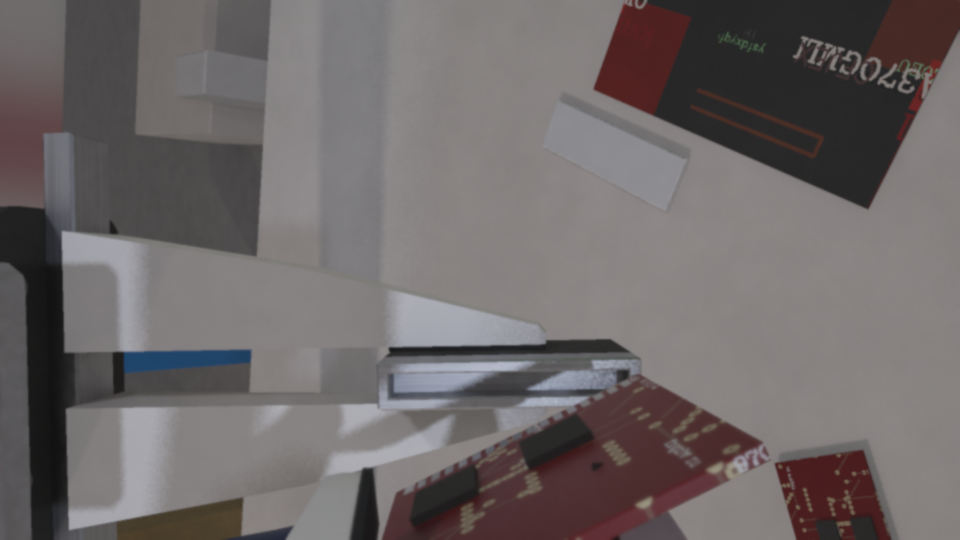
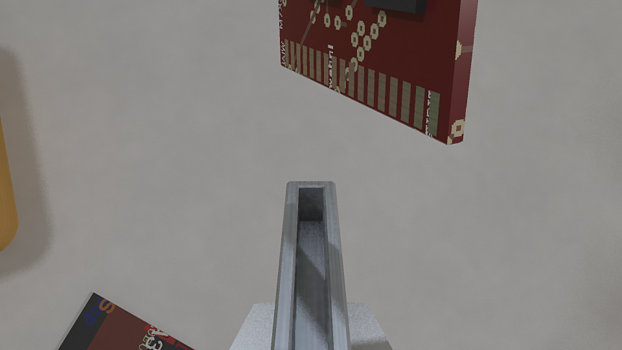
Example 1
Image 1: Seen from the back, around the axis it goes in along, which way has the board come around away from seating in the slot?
Counterclockwise
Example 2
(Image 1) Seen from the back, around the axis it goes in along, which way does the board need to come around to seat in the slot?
Clockwise
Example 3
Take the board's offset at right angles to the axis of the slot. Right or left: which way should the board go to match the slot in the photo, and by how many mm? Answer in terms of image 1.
Left, 1 mm
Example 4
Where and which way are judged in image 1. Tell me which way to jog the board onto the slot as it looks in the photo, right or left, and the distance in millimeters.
Left, 1 millimeter
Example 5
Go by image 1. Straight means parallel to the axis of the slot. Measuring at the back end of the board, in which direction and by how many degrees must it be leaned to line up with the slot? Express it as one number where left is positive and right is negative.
+2°
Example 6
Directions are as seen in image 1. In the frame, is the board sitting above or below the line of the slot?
Below
